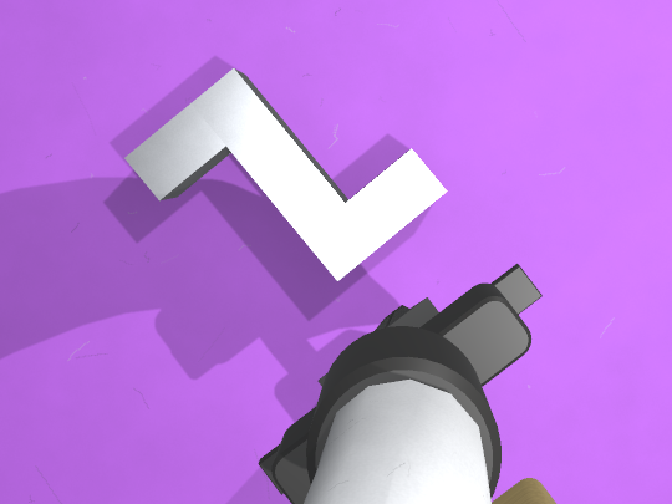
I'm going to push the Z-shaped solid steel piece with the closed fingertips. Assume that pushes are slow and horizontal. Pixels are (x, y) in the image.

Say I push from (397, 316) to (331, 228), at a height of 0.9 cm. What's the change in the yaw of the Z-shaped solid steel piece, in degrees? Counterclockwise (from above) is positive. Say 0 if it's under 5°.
0
